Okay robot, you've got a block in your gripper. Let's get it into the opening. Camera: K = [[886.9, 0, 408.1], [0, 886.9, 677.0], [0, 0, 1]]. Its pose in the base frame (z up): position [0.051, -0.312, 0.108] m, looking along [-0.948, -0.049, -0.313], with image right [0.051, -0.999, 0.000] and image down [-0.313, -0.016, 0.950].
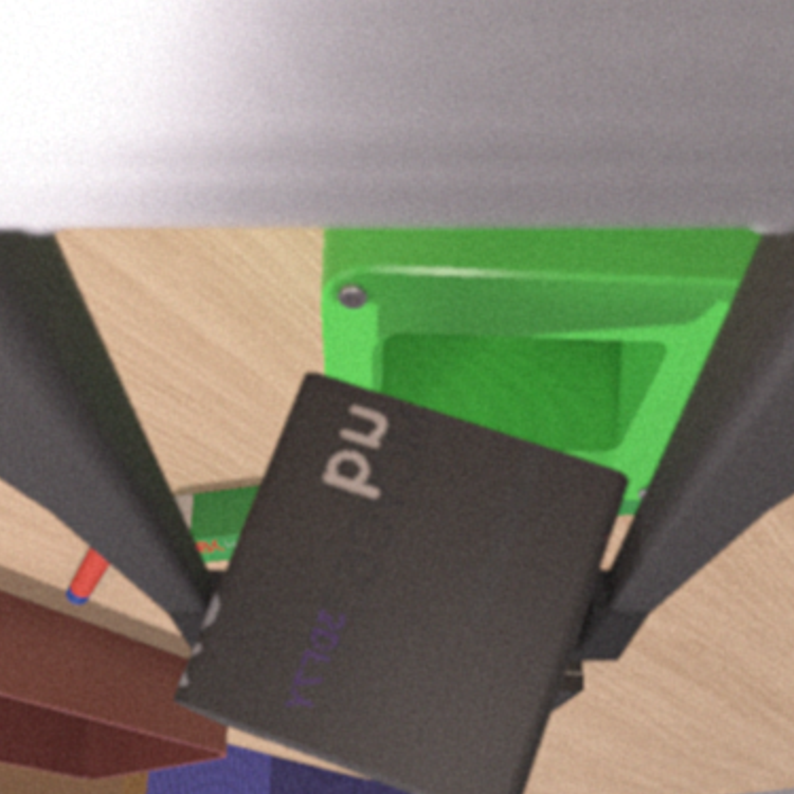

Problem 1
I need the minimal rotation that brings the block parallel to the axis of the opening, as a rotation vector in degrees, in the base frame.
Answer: [19, 10, 0]
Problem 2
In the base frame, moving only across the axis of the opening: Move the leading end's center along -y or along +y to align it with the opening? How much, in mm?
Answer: -y, 13 mm
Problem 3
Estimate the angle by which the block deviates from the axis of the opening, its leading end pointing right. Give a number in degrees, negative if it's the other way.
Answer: 21
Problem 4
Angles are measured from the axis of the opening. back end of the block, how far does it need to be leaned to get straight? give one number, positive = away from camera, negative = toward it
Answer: -7°
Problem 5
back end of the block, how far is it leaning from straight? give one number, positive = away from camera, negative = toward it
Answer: +7°
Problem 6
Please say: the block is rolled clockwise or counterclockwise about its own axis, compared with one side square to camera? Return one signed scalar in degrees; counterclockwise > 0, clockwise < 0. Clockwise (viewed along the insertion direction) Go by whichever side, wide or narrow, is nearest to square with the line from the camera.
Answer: 6
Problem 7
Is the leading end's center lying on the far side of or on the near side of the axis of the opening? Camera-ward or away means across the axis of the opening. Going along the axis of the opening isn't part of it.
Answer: Near side
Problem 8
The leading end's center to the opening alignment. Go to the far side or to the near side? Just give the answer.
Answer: Far side
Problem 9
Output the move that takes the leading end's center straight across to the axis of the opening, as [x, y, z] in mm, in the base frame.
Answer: [-24.9, -13.4, 0.0]
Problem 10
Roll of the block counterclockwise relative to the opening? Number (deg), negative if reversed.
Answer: 3
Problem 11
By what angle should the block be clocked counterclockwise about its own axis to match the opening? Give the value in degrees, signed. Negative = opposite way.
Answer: -3
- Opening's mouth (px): (513, 406)
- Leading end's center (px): (461, 466)
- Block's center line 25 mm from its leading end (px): (408, 610)
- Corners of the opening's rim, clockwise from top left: (383, 339), (674, 349), (618, 460), (379, 453)
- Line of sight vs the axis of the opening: 55°
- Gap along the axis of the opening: 29 mm
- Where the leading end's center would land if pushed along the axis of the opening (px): (458, 315)
